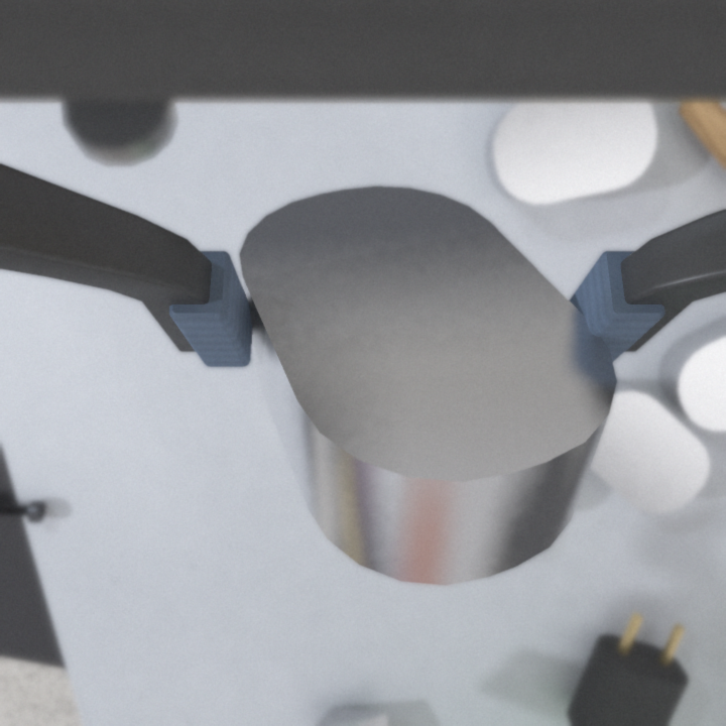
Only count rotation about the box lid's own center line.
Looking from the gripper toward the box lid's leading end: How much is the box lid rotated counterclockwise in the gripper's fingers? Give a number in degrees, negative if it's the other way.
21
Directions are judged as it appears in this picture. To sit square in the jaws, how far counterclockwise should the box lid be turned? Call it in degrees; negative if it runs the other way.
-21
